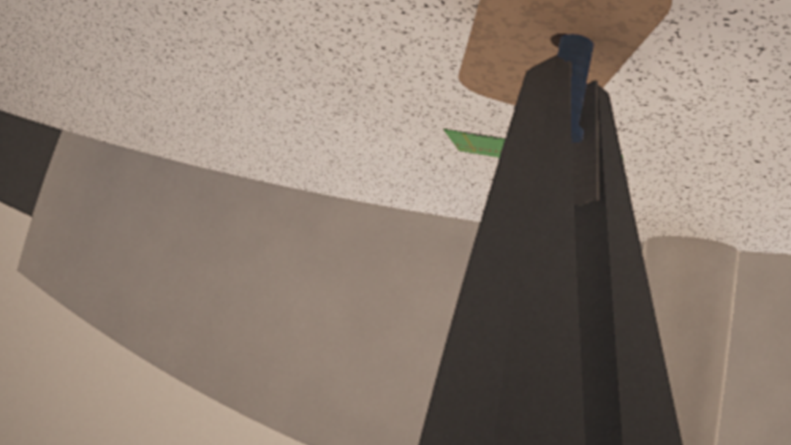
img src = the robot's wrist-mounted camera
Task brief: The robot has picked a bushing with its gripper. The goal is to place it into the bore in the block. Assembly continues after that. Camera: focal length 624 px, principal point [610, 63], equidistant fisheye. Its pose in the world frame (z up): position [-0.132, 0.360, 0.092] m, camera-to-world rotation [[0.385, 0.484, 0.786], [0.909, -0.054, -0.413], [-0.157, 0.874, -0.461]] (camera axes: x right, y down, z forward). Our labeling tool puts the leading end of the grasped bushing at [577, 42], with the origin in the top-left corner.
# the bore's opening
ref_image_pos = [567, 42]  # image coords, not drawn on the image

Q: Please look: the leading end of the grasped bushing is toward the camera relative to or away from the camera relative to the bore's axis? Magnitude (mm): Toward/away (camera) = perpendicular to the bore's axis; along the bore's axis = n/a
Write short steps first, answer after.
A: Tip at [577, 42], bore at [567, 42]
Gap along the axis ≈ 0.2 mm
Pushed straight in, it lands at [577, 42]
Its miss has a component of 2.5 px toward the camera
Scale that way ≈ 2.01 px/mm
Offset = 2.5 / 2.01 = 1.2 mm
So: Toward, 1.2 mm
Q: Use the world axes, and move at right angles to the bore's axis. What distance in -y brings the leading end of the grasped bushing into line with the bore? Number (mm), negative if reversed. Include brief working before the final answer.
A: Move right ≈ -2.4 mm, along [0.53, 0.85, 0.00]
Move away from the camera ≈ 1.2 mm, along [0.85, -0.53, 0.00]
y: -2.4 × 0.85 + 1.2 × -0.53 = -2.7 mm
So: 2.7
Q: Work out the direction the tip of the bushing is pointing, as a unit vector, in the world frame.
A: [0.00, 0.00, -1.00]
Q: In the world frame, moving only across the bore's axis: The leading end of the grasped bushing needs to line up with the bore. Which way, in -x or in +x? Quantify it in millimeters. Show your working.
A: Move right ≈ -2.4 mm, along [0.53, 0.85, 0.00]
Move away from the camera ≈ 1.2 mm, along [0.85, -0.53, 0.00]
x: -2.4 × 0.53 + 1.2 × 0.85 = -0.3 mm
So: -x, 0.3 mm
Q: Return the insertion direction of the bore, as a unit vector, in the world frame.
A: [0.00, 0.00, -1.00]
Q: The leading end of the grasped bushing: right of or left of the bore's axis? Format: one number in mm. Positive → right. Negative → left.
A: 2.4
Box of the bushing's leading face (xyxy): [560, 33, 594, 51]
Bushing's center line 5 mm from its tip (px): [573, 61]
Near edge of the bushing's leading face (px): [579, 34]
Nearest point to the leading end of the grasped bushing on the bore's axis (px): [567, 43]
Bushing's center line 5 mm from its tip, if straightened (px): [573, 61]
